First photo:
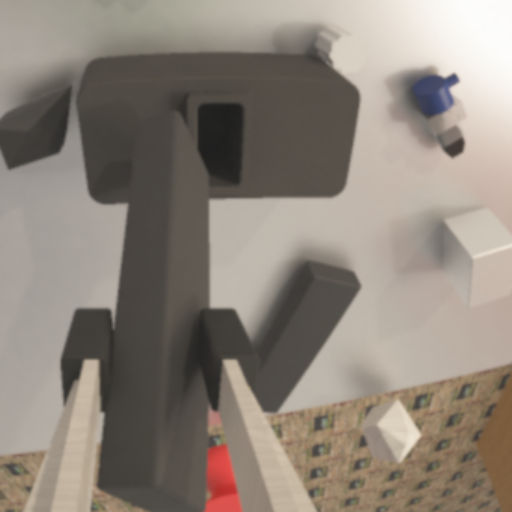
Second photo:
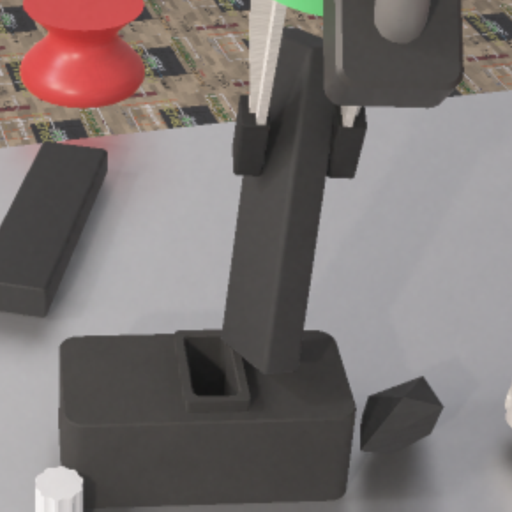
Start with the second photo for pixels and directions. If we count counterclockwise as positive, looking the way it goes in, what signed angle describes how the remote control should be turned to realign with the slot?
-20°
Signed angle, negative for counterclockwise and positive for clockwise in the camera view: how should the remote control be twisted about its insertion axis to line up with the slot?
20°
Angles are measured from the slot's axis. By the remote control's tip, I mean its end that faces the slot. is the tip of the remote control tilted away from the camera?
no
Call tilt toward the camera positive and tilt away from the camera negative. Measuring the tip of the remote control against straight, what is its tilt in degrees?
+16°
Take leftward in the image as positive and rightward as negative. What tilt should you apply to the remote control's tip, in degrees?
-3°
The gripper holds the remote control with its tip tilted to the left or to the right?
The tip is tilted to the left.
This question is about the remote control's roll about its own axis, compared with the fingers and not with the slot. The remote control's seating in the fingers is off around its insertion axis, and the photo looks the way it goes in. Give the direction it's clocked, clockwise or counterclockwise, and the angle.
counterclockwise, 24°
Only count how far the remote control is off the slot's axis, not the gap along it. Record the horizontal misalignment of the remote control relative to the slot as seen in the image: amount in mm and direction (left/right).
17.4 mm right
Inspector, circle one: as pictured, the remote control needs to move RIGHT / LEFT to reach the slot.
Left
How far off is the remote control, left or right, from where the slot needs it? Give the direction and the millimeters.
17.4 mm right
